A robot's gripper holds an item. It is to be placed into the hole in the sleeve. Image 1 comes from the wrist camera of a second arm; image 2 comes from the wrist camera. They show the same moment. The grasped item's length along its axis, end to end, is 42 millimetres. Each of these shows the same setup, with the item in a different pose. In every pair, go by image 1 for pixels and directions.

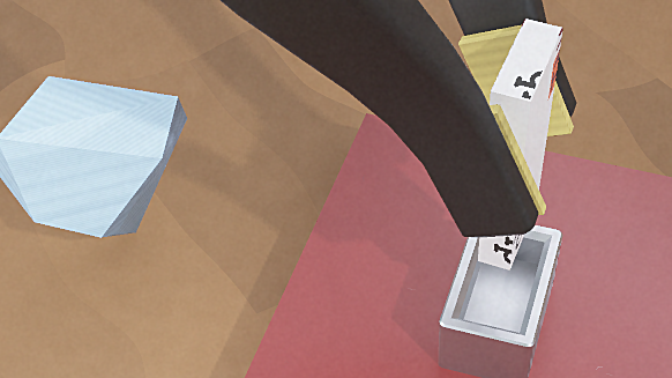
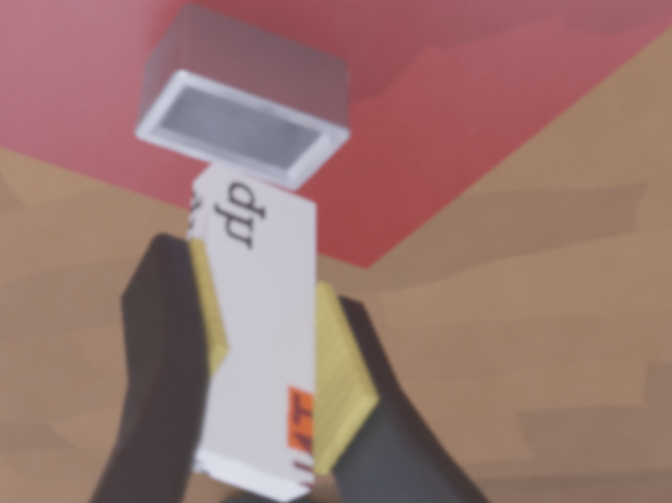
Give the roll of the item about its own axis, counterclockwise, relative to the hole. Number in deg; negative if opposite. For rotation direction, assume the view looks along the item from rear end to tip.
-4.5
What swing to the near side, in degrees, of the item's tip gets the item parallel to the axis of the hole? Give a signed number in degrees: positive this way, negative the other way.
1.2
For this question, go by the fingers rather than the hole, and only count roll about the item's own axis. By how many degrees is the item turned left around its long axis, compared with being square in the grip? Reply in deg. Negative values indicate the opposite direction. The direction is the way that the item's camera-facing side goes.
2.2
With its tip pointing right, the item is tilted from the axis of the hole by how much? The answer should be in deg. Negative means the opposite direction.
0.4
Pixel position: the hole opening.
[503, 275]
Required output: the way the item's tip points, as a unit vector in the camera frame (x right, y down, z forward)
[0.00, 0.54, 0.84]

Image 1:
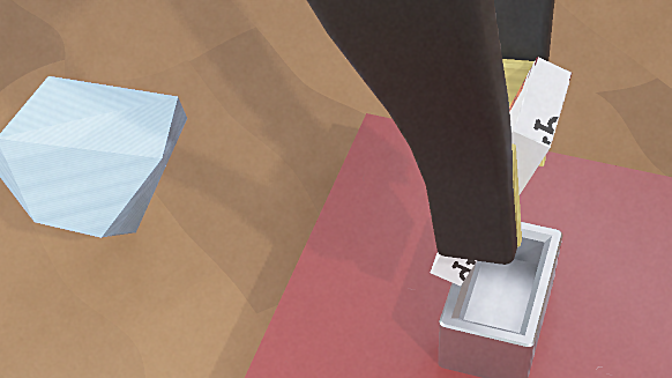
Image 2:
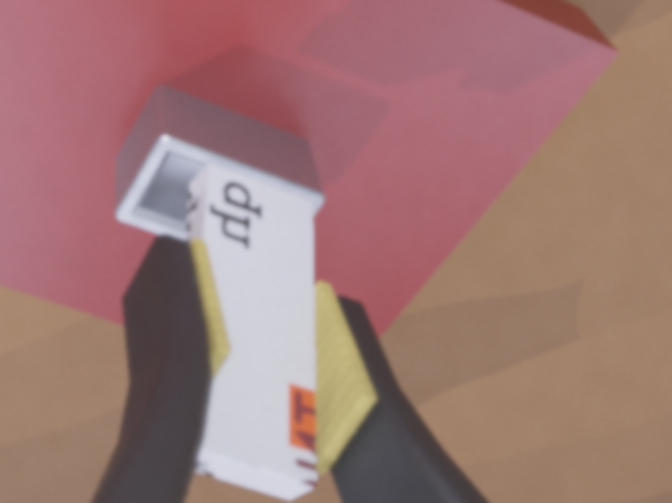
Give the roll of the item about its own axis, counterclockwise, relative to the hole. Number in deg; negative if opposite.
0.0
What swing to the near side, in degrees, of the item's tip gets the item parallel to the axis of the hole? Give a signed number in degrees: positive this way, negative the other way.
3.3
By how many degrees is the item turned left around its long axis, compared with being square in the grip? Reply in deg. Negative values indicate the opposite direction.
0.0
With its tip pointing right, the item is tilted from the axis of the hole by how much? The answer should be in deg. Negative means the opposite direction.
-17.1
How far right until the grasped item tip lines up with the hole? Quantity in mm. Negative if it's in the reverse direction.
10
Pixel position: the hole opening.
[503, 275]
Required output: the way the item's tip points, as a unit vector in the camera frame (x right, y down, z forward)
[-0.30, 0.46, 0.83]

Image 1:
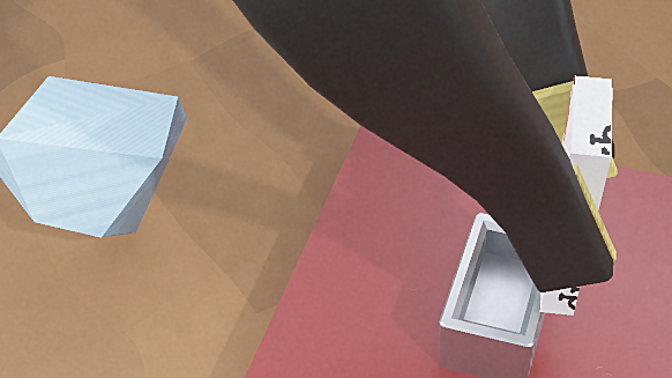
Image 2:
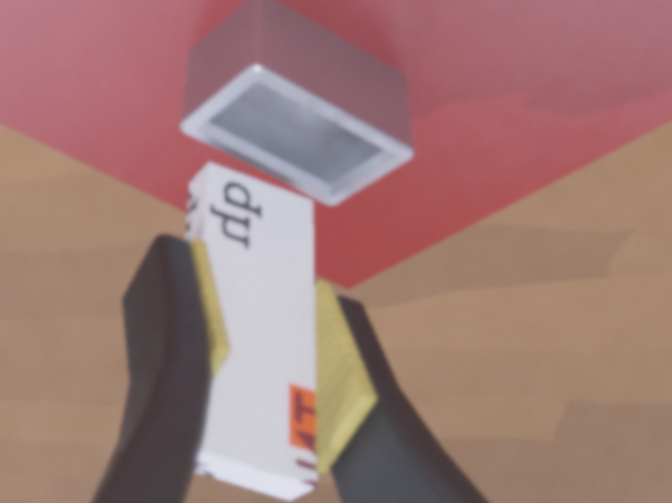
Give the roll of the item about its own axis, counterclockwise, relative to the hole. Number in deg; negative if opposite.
9.0
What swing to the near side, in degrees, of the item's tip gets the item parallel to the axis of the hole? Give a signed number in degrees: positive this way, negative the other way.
0.0
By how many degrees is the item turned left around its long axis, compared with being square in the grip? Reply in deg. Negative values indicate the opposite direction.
0.0
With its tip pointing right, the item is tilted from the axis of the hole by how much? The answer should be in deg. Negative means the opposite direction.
0.0
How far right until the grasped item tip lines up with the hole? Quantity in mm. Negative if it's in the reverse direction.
-11
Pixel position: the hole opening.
[503, 275]
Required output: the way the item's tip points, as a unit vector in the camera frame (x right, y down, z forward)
[-0.01, 0.56, 0.83]
